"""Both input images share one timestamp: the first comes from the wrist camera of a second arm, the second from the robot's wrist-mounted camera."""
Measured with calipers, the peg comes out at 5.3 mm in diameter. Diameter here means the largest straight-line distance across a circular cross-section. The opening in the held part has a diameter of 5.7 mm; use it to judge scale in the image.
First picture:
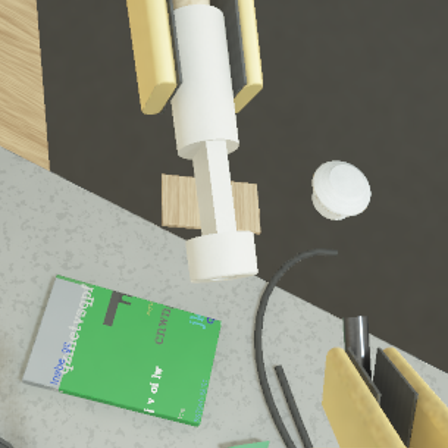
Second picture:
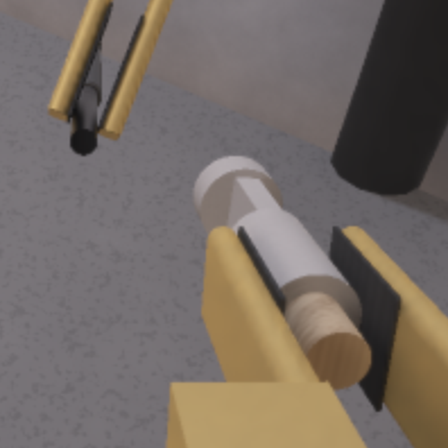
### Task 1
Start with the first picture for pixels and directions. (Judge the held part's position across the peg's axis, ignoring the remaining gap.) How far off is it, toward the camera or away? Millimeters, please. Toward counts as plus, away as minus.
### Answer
+7.3 mm

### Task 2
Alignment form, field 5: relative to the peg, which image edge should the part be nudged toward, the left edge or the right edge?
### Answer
Right edge

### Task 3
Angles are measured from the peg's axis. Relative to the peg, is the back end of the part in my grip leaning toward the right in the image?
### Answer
No

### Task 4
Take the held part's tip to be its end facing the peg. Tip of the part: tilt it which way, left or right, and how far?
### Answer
2° to the left

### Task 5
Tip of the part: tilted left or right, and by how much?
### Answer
Right by 2°

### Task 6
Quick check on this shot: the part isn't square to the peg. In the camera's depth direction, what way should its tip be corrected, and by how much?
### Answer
Toward the camera, 2°

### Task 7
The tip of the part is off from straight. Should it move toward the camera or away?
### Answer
toward

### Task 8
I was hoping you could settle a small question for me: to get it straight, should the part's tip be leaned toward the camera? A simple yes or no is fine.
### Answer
Yes
